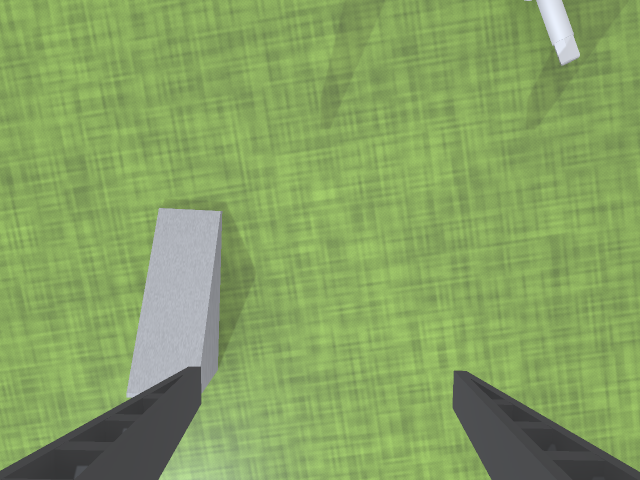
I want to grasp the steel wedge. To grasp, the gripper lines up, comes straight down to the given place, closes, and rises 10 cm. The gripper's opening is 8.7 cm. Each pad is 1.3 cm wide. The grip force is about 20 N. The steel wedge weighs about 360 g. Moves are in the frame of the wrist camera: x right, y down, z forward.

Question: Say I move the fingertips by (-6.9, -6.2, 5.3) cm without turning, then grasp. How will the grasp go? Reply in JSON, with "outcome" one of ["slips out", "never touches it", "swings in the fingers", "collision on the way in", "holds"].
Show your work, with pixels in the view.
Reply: Open fingertips: (93, 215) and (271, 216)
Their height above the table: 0.8 cm
Way in: clear.
Between the pads: nothing. They close 0.1 cm short of it.
Answer: {"outcome": "never touches it"}

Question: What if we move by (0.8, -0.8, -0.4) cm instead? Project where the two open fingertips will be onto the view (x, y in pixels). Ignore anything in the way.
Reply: (222, 364) and (482, 368)
